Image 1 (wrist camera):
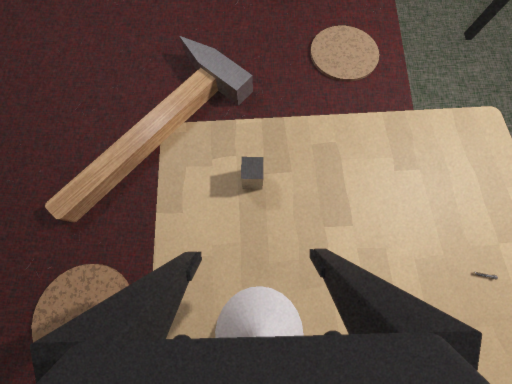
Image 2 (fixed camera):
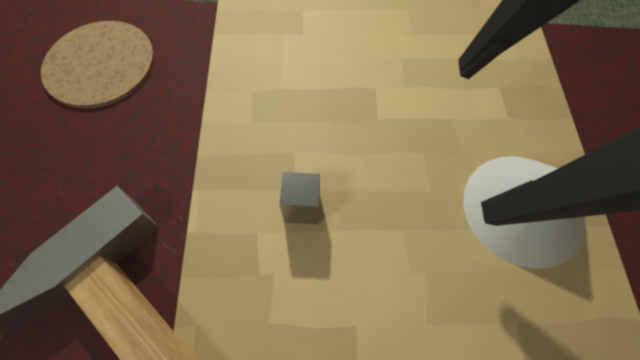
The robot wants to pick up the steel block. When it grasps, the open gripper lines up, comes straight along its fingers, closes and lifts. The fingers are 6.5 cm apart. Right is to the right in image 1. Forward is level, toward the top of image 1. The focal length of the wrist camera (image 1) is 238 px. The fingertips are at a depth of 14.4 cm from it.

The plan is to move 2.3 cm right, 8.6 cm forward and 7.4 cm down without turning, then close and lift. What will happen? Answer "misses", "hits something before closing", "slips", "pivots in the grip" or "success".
hits something before closing
